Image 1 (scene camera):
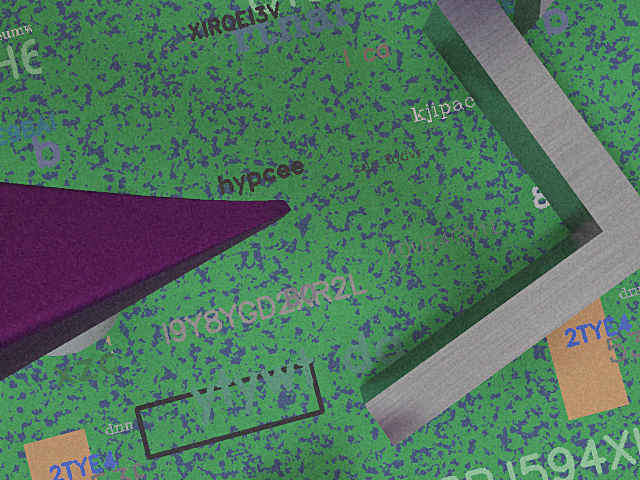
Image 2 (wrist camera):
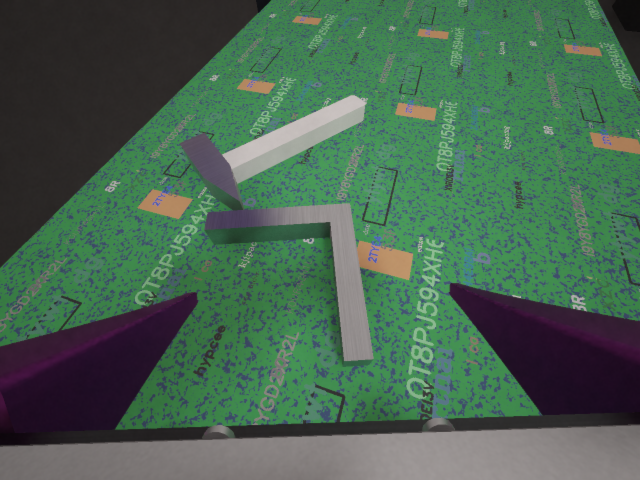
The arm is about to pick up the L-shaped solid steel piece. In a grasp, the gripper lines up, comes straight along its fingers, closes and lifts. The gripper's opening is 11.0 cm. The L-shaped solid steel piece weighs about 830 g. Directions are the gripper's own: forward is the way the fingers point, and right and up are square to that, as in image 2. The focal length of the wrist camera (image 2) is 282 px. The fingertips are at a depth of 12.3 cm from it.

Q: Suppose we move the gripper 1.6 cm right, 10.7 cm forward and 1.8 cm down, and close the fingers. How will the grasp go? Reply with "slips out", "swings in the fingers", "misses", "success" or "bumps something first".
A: success
